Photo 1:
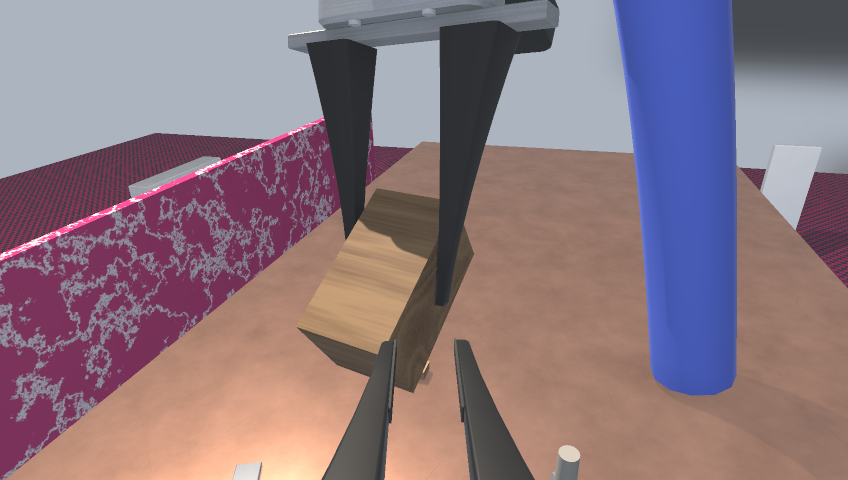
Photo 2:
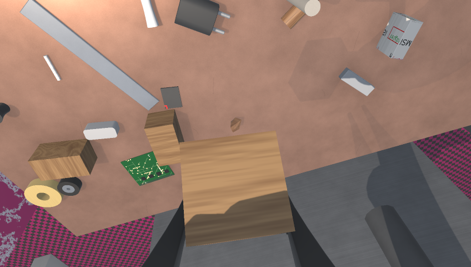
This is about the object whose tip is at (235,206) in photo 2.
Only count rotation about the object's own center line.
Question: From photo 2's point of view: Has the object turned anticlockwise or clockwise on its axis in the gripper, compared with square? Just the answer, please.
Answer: Anticlockwise
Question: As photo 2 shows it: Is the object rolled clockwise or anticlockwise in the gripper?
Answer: Anticlockwise
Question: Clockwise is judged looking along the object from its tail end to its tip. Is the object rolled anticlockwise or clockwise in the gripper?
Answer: Anticlockwise
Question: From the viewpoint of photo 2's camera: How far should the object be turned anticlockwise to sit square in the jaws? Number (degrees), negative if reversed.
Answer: -6.7
